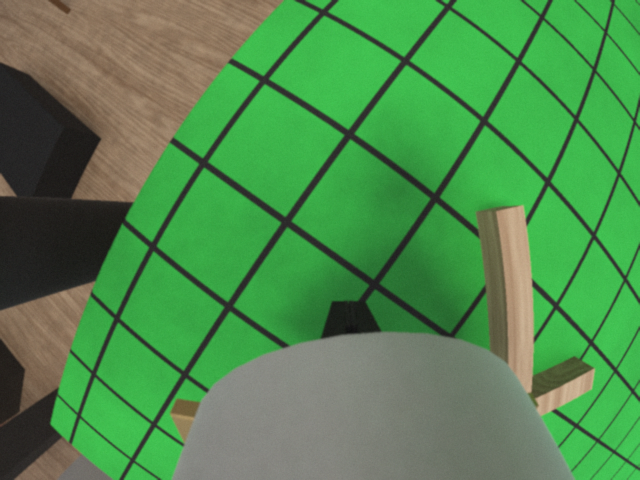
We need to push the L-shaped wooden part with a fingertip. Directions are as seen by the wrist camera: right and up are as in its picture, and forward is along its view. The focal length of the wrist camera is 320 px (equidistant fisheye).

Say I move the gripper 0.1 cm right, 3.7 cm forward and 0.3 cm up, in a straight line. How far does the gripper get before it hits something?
About 1.6 cm
